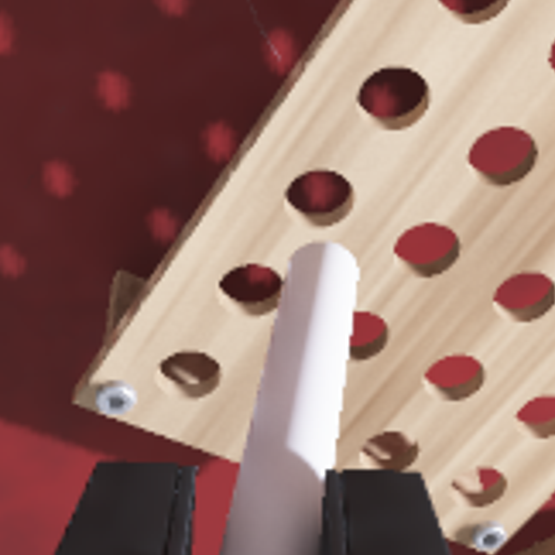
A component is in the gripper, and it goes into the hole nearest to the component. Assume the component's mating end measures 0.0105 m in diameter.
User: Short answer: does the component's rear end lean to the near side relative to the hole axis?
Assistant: Yes

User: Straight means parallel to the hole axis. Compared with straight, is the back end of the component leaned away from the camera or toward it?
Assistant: Toward the camera

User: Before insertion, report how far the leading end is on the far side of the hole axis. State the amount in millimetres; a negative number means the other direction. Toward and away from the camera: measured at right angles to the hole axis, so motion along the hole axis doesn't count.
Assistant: +3.9

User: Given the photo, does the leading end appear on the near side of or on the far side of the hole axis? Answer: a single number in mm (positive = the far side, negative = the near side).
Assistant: +3.9

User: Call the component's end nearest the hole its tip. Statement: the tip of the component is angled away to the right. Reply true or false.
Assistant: true

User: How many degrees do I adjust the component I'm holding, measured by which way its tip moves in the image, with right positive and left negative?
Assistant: -10°

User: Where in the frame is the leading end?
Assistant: [323, 267]

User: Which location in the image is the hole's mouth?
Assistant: [319, 199]

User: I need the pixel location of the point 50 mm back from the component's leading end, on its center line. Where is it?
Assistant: [275, 527]

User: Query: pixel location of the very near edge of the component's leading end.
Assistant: [320, 240]

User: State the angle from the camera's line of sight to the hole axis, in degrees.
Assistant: 35 deg

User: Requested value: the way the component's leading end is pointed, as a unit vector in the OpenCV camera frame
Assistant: [0.07, -0.42, 0.90]

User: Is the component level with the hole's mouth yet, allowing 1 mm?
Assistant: No

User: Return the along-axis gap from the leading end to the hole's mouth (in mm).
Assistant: 12.1 mm

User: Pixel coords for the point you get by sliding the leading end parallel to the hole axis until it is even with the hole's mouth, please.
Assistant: [317, 220]
